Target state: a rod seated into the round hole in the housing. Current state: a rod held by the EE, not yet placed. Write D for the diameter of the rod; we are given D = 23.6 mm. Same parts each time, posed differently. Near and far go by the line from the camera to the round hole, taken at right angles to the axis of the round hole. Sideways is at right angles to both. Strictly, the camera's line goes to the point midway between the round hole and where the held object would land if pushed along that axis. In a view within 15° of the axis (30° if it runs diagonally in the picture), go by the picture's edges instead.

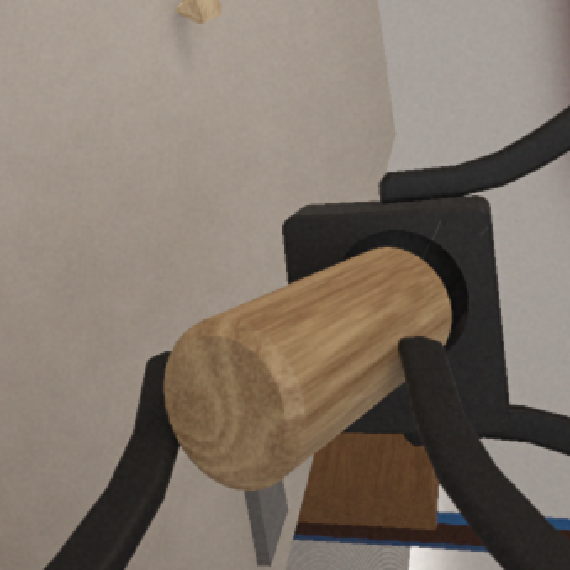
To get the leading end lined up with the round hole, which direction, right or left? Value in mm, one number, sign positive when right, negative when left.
-0.9

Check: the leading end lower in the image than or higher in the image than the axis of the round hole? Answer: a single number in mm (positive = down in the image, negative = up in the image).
-2.1

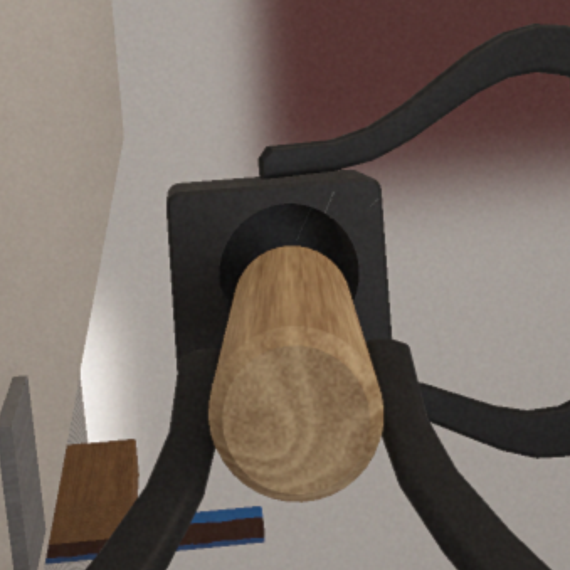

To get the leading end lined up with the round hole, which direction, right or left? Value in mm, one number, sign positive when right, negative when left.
-0.3

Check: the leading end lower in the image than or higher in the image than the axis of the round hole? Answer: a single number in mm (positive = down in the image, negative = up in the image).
5.2

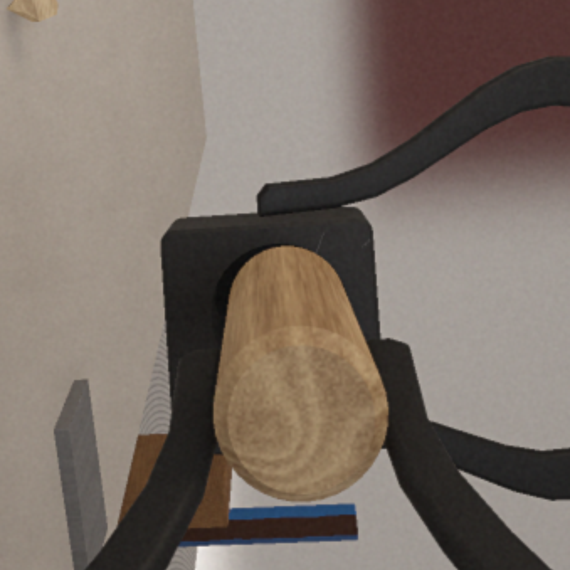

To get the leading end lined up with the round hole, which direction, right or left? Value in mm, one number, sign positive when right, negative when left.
-1.4

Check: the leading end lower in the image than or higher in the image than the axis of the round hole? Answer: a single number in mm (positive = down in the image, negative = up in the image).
-3.6

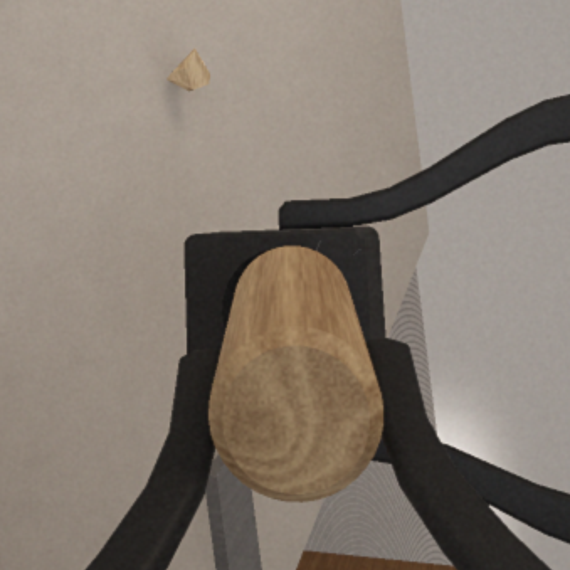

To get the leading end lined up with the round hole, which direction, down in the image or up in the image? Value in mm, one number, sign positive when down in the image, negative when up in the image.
1.2

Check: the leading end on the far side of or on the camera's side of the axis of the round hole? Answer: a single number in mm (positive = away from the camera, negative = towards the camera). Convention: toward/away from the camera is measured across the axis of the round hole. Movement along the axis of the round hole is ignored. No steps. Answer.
-11.2

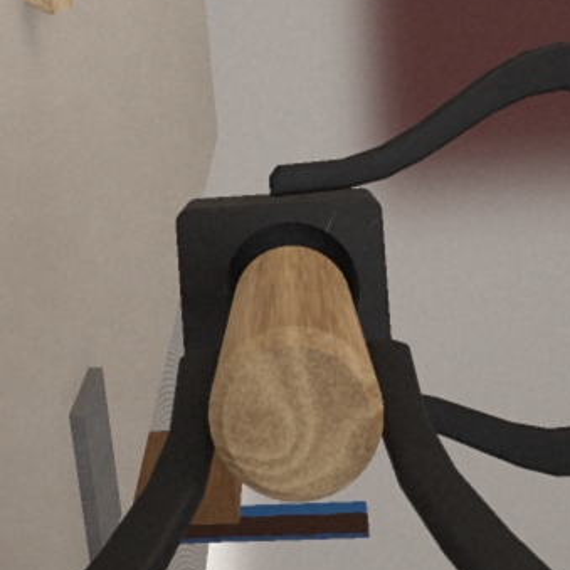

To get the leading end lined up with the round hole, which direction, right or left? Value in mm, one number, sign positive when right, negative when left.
0.0

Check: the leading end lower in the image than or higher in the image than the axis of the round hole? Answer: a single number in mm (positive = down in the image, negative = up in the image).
0.0
